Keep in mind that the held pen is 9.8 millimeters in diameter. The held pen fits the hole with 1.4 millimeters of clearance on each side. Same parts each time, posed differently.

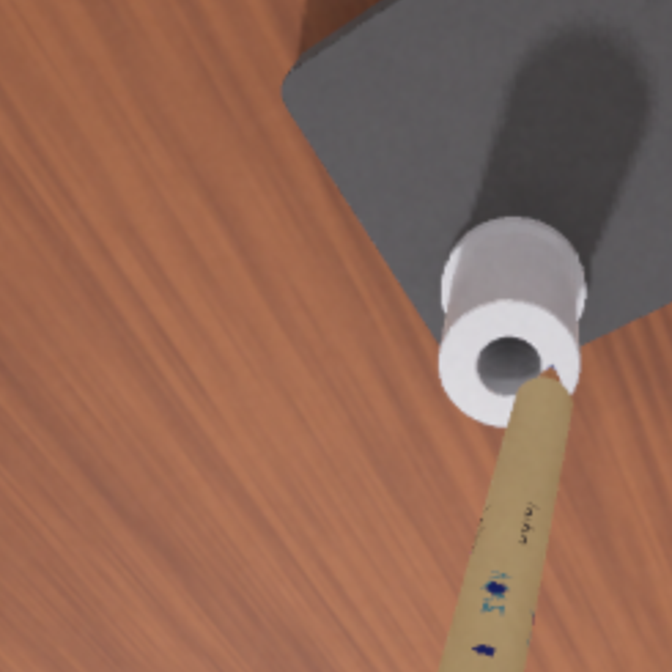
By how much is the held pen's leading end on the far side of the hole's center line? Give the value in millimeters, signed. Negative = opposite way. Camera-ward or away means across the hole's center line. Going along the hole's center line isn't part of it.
-6.4
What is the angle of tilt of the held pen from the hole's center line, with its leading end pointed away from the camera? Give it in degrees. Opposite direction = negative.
2
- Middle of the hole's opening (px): [509, 367]

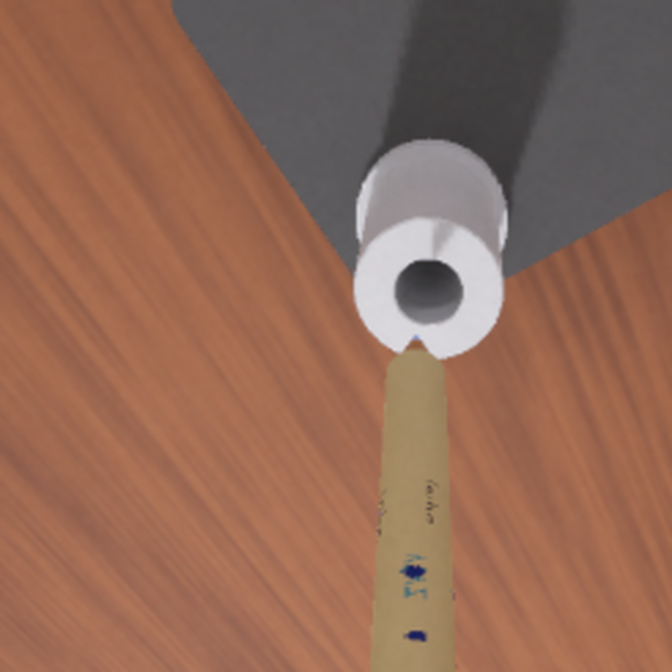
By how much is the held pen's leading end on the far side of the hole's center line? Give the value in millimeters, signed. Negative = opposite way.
3.7
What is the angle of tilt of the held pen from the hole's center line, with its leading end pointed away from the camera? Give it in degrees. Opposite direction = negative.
0
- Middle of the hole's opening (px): [428, 292]
